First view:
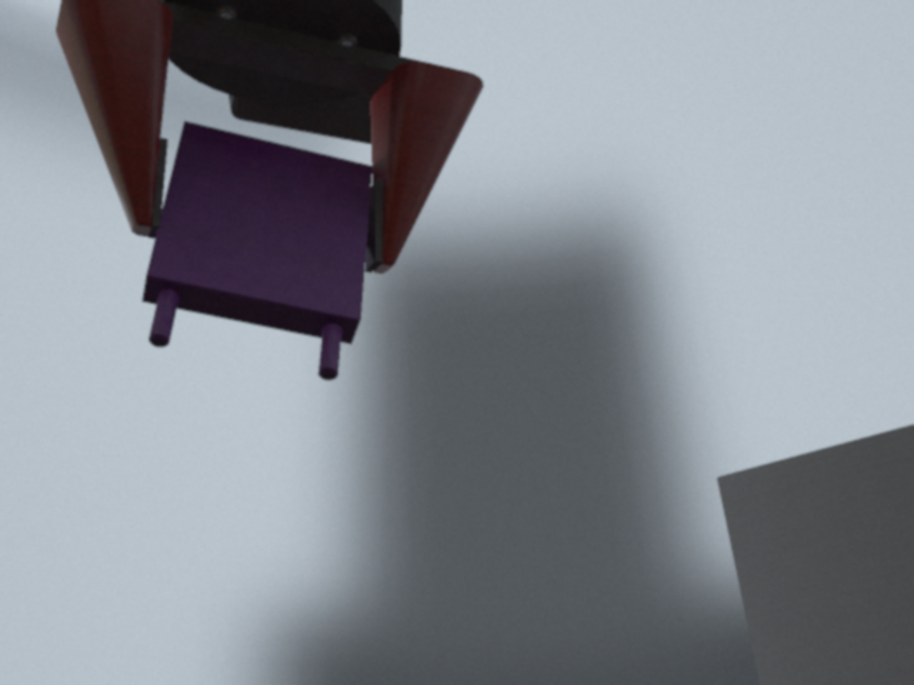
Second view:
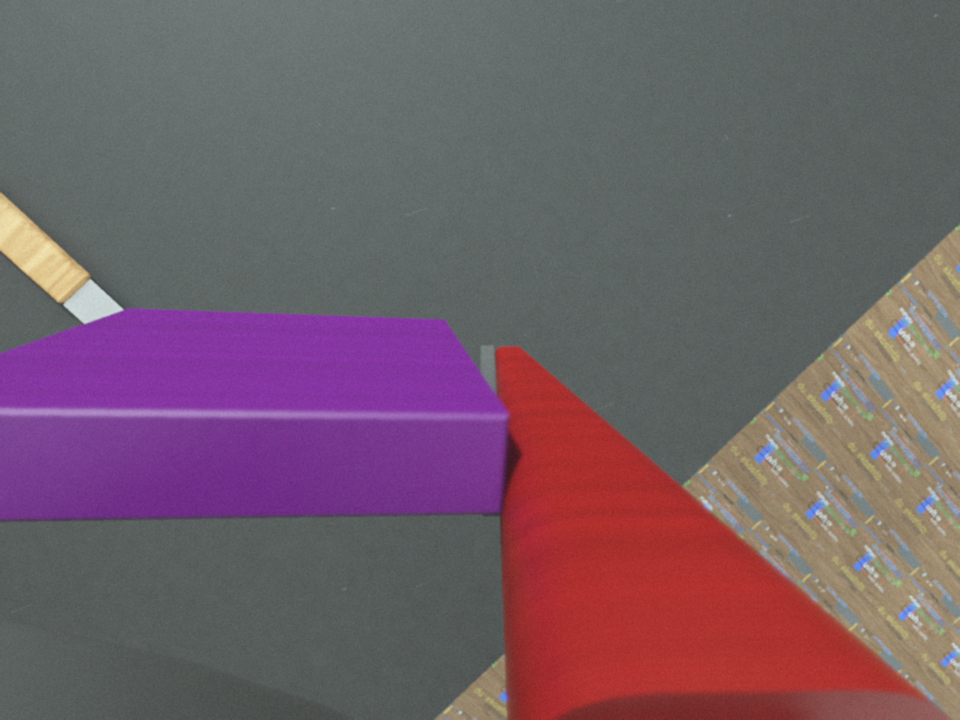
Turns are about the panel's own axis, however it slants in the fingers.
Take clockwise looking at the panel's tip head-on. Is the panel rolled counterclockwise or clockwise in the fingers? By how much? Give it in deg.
4° counterclockwise

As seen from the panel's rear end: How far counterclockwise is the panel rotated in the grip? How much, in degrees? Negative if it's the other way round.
-4

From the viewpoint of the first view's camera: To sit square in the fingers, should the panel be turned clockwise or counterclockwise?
Clockwise

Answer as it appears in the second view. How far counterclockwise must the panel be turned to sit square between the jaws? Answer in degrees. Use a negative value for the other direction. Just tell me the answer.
+4
